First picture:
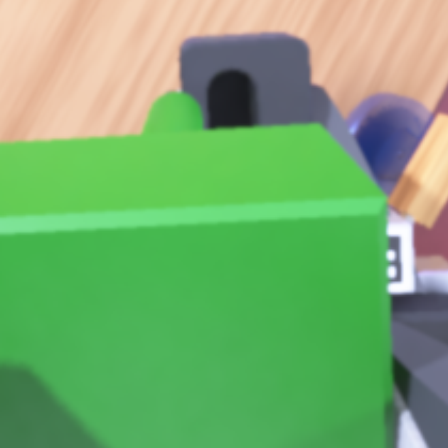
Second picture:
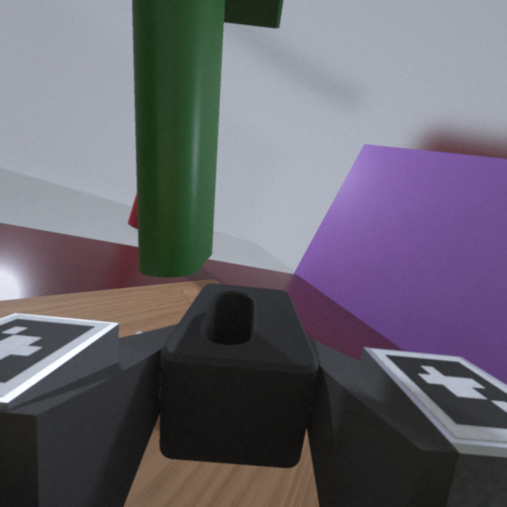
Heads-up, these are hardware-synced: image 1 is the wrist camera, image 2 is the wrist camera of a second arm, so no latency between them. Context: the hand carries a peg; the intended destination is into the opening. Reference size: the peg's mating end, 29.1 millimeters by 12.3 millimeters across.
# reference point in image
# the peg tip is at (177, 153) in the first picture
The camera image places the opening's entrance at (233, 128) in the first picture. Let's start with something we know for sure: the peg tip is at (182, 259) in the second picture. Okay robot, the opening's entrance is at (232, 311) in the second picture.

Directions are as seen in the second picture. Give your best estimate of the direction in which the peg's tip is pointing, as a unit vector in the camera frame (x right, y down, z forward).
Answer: [-0.09, 0.97, 0.21]
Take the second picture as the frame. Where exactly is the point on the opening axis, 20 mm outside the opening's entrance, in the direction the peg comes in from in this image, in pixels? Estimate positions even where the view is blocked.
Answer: (238, 242)
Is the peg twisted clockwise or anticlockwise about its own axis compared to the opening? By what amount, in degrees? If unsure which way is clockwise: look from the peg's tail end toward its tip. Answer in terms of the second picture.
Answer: 0°
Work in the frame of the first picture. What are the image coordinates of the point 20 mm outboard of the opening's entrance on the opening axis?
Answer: (240, 147)
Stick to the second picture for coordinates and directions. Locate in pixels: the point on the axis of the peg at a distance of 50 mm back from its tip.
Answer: (186, 31)
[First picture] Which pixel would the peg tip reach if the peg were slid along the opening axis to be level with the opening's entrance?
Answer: (178, 139)
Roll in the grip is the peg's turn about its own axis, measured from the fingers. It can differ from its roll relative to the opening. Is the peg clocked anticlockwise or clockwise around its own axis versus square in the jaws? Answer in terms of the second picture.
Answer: Anticlockwise
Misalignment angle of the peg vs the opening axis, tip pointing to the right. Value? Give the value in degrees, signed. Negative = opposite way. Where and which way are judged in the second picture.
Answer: 1
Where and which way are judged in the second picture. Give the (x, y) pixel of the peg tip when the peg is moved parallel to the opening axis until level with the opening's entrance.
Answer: (180, 309)
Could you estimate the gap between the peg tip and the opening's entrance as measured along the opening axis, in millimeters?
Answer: 14 mm
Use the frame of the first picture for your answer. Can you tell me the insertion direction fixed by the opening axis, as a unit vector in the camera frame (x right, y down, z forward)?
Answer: [0.02, -0.11, 0.99]
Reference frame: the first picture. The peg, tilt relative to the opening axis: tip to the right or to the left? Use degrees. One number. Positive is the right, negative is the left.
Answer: 1
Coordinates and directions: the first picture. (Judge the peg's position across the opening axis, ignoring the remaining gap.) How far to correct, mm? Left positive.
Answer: -14 mm
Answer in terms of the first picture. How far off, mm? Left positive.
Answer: 14 mm
